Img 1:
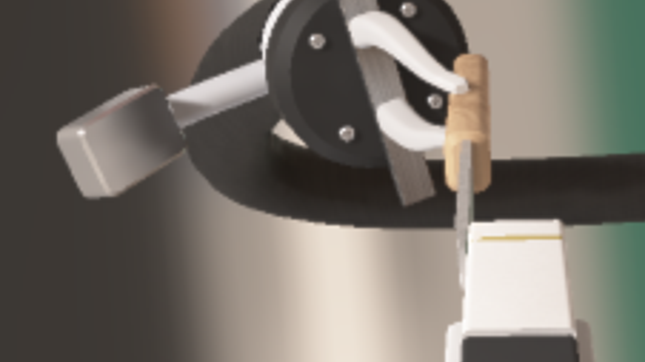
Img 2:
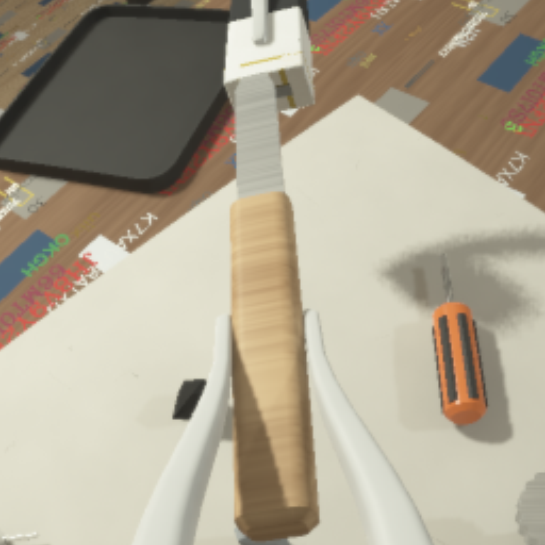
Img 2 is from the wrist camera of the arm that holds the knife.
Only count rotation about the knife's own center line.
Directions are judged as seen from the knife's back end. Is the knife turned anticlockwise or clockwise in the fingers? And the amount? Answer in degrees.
anticlockwise, 12 degrees
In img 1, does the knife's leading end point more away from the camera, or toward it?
toward
